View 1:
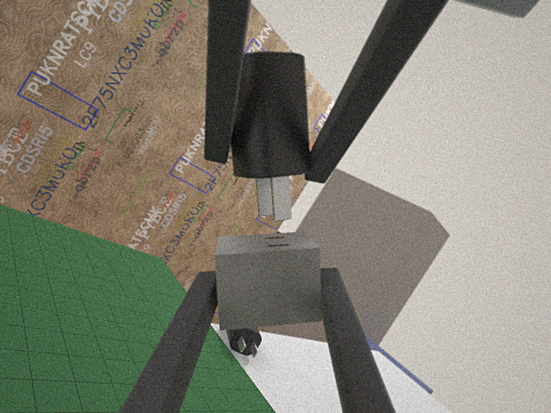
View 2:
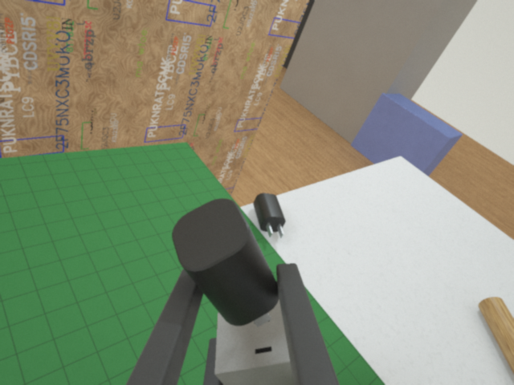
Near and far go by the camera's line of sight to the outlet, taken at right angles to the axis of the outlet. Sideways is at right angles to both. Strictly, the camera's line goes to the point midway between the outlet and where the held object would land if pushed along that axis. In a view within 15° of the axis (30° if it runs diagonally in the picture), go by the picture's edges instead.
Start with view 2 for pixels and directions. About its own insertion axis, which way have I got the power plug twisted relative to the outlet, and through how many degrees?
Counterclockwise, through 20 degrees.

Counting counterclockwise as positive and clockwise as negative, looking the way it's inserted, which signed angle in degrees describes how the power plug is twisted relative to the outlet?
20°

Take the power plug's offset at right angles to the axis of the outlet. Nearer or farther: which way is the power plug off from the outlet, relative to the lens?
Farther

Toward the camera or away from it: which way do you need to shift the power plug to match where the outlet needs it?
Toward

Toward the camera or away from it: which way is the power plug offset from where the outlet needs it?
Away

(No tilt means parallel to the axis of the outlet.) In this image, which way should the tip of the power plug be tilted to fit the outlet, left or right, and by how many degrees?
Left, 3 degrees

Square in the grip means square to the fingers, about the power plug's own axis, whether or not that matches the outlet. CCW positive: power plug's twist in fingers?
+21°

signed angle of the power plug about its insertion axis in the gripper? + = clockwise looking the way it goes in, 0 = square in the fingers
-21°

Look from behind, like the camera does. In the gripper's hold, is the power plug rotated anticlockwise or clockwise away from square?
It's rotated anticlockwise by 21 degrees.

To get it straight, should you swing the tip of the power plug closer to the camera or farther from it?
closer

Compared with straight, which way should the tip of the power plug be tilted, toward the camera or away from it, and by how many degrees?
Toward the camera, 2°

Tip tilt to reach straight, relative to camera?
2° toward the camera.
